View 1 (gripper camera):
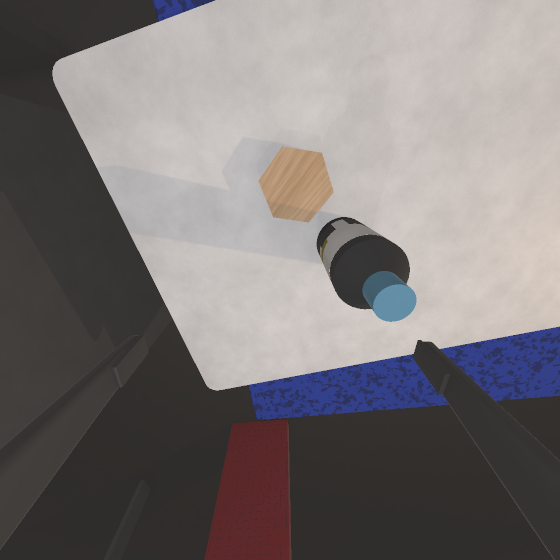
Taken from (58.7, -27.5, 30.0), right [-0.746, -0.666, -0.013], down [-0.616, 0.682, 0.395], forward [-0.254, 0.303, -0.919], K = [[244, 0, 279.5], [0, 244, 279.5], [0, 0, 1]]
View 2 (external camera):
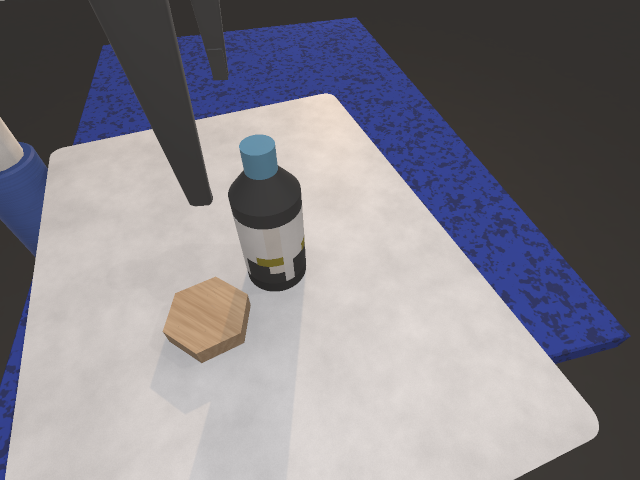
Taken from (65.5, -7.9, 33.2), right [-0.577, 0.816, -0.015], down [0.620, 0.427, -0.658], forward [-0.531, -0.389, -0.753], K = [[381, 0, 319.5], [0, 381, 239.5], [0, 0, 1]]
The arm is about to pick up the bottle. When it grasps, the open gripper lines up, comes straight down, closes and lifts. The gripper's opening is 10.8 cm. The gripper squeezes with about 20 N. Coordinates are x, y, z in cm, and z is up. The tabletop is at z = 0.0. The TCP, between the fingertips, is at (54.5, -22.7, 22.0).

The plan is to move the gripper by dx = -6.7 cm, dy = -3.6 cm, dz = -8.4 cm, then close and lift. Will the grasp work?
Yes

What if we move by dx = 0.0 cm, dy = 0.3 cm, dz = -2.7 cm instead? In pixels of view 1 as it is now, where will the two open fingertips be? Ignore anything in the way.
(170, 313) and (383, 317)

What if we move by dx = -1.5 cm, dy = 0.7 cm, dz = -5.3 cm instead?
(205, 309) and (377, 312)

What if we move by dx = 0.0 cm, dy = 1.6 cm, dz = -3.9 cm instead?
(168, 316) and (357, 320)

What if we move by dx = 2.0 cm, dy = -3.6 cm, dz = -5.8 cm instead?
(201, 219) and (395, 222)

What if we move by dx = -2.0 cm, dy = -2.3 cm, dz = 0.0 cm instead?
(220, 334) and (494, 340)

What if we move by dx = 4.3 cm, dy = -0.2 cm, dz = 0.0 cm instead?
(42, 273) and (345, 278)

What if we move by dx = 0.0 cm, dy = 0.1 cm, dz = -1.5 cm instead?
(162, 324) and (396, 329)

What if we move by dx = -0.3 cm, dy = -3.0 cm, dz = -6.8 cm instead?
(230, 248) and (402, 251)
